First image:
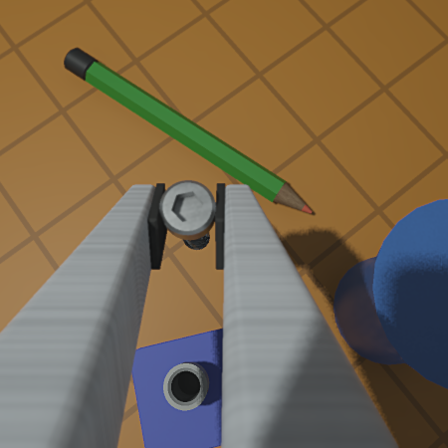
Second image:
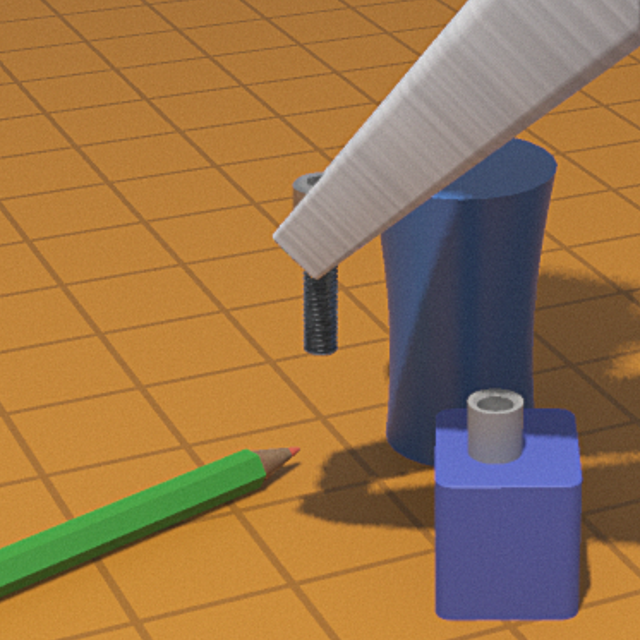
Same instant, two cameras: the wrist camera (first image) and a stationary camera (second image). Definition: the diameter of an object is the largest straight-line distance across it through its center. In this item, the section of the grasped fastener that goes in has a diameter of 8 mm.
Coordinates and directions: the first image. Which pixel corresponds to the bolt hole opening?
(185, 386)
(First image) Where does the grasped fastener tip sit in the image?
(196, 236)
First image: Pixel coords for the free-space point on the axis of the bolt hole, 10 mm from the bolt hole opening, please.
(182, 389)
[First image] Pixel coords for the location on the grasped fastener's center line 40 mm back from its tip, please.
(187, 207)
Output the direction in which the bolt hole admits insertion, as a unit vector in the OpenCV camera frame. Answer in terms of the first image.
[0.00, 0.28, 0.96]
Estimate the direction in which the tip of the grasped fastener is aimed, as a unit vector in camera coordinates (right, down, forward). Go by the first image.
[-0.01, 0.26, 0.96]
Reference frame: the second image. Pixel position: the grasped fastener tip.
(320, 349)
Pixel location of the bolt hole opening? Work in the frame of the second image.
(495, 401)
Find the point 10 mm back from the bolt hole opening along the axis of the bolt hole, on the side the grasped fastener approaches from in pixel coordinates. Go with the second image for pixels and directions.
(496, 361)
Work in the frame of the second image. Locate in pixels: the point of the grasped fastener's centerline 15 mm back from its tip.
(320, 289)
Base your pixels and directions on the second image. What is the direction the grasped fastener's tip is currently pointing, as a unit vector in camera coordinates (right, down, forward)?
[-0.04, 0.92, 0.39]
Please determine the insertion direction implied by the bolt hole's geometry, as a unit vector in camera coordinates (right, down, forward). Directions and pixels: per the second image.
[-0.02, 0.92, 0.39]
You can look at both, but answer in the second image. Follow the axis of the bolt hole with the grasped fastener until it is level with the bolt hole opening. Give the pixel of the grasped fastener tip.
(321, 377)
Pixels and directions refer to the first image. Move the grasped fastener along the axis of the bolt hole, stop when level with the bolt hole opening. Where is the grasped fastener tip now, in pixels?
(197, 241)
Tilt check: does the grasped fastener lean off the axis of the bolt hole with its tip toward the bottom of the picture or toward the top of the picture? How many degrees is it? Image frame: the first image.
up, 1°
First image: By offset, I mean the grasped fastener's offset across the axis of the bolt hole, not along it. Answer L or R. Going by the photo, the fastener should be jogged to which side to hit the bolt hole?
L
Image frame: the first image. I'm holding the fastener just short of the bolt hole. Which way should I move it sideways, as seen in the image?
Left.
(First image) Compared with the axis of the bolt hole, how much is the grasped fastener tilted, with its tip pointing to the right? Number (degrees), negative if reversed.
0
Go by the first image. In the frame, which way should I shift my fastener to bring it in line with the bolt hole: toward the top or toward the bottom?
bottom
